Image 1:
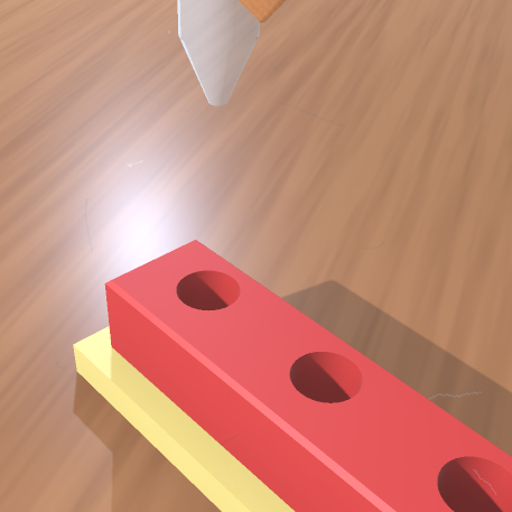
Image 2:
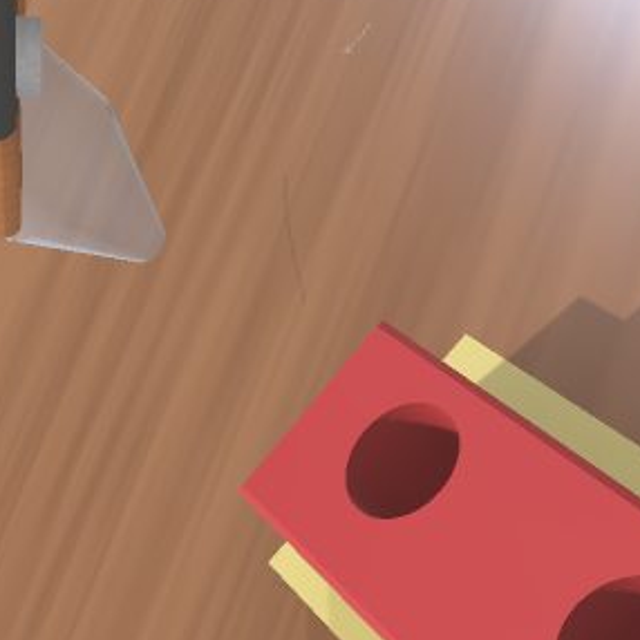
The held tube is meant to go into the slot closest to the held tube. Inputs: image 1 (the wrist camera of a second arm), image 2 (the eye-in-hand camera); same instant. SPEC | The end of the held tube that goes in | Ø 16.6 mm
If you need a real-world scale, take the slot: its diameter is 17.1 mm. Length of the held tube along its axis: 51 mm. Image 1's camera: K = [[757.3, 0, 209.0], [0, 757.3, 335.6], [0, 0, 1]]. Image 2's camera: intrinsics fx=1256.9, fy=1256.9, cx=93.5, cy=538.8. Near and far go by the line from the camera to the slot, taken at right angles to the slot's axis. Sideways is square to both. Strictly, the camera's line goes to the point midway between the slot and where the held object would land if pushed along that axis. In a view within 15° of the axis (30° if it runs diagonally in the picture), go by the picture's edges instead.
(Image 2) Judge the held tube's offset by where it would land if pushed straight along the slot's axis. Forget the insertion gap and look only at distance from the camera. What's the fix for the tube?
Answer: Move it away from the camera.

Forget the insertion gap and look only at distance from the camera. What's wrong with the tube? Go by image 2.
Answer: Too close to the camera.
